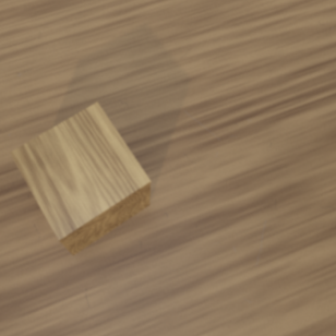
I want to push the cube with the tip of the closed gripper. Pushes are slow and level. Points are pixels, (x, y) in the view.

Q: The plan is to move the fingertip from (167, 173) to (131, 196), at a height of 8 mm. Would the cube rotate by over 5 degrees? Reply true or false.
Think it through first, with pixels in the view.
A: In the view, it goes mostly left.
The center of mass is at (85, 180). Projected to the push's height, it's at (88, 189).
The push's line passes below the center of mass.
Pushing left, below the center of mass, turns it clockwise.
Answer: true
